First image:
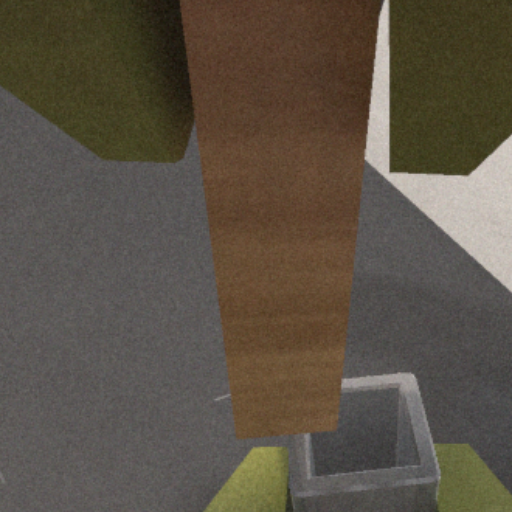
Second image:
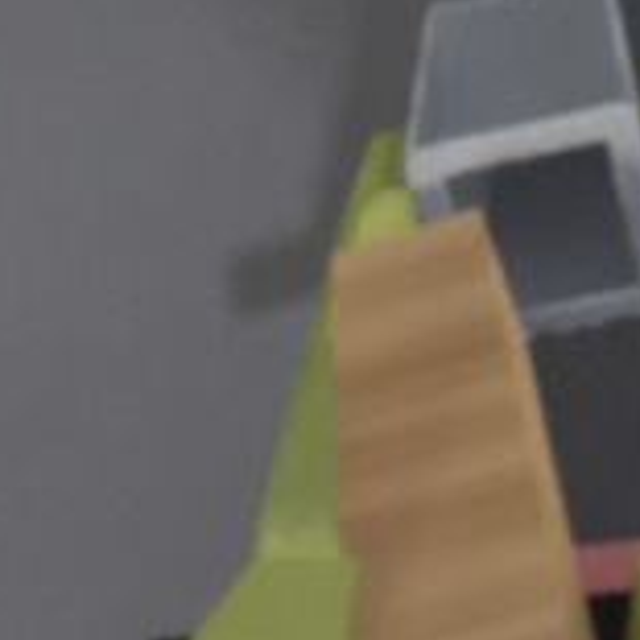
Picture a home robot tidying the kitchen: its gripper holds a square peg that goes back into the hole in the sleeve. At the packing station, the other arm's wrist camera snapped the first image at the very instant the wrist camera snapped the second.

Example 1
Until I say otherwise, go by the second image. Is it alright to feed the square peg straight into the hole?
No. Tilt the square peg's back end 7 deg left, pivoting on its tip. Turn it 3 deg clockwise, as seen from its back end. Shift the square peg 7 mm right and 2 mm toward the camera. Then slide it straight in.

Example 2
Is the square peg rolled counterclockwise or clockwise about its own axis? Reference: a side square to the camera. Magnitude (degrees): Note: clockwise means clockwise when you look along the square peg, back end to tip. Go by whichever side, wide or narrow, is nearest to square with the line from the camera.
counterclockwise, 12 deg
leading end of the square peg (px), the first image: (283, 395)
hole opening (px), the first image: (357, 426)
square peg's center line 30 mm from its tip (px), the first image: (277, 80)
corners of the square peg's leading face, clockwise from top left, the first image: (233, 363), (323, 357), (336, 430), (236, 439)
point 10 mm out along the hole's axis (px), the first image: (355, 359)
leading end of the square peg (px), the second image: (428, 294)
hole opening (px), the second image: (543, 235)
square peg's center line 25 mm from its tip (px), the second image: (465, 558)
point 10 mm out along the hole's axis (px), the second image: (546, 309)
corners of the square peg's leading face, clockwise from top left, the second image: (331, 255), (478, 207), (522, 332), (382, 376)
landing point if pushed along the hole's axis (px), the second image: (433, 253)
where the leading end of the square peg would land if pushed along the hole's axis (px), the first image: (289, 431)
